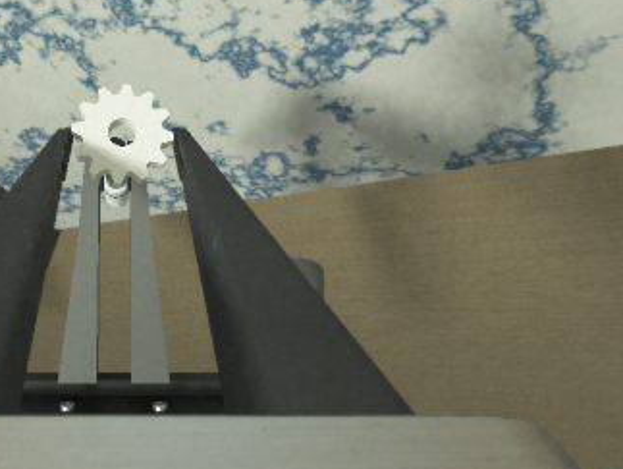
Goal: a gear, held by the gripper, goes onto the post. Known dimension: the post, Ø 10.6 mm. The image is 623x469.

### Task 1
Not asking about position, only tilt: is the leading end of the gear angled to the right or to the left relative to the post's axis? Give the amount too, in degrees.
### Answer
0°
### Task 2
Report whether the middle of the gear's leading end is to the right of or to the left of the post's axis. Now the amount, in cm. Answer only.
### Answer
right, 0.32 cm
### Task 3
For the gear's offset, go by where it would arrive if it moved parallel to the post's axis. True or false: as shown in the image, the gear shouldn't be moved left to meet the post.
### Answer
False
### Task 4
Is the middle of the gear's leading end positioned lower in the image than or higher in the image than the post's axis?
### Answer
higher
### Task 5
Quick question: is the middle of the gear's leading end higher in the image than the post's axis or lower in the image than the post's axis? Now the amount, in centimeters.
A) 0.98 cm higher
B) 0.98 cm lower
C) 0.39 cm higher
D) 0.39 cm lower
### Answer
C
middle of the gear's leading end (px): (122, 139)
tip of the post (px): (114, 150)
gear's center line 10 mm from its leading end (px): (122, 132)
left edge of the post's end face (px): (100, 150)
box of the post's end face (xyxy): [101, 137, 127, 163]
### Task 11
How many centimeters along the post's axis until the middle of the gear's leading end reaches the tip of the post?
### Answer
Hard to tell from nearly end-on: about 0.00 to 1.10 cm. A side view would settle it.
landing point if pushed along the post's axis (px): (122, 140)
